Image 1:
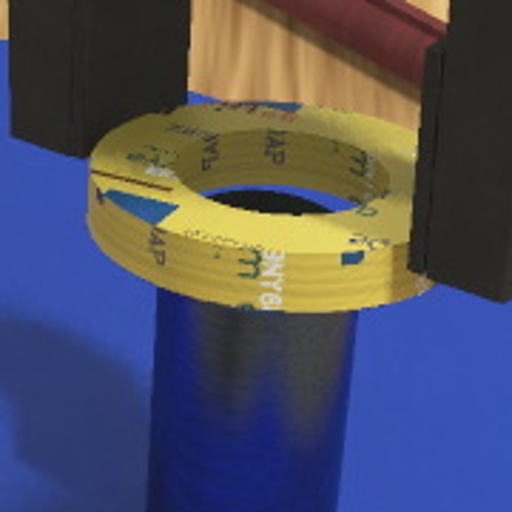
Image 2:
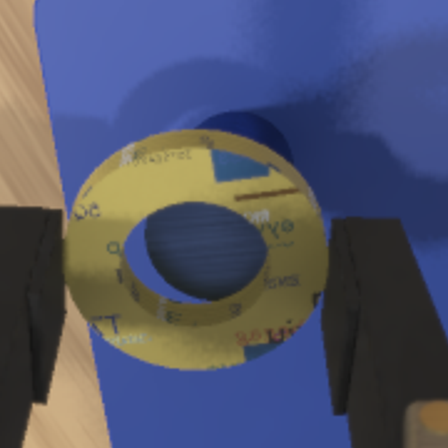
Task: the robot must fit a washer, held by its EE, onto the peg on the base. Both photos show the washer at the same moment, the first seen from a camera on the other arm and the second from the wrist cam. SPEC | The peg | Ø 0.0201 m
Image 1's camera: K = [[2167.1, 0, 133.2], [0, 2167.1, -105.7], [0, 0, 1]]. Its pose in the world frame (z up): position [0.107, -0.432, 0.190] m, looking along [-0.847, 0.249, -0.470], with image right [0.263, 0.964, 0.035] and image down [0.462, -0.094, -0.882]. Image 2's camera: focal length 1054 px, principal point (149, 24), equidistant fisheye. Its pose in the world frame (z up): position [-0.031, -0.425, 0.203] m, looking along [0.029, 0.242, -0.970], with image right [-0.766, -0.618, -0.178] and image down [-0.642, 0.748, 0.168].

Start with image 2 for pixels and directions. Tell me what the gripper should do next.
Tilt the washer's tail end 9 degrees left and 8 degrees towards the camera, pivoting on its leading end. Move the washer 2.0 mm right. Then push it straight on.
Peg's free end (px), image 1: (261, 250)
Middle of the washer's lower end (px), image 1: (276, 227)
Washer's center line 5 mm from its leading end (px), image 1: (279, 179)
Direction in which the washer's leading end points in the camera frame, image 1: [-0.04, 0.96, 0.27]
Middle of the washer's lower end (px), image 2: (196, 244)
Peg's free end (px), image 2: (212, 238)
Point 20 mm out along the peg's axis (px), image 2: (193, 294)
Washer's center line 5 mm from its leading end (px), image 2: (195, 263)
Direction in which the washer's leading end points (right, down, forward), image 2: [0.06, -0.34, 0.94]
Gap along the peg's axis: 4.0 mm
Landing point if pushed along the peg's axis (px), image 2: (199, 234)
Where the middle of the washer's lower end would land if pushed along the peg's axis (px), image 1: (274, 260)
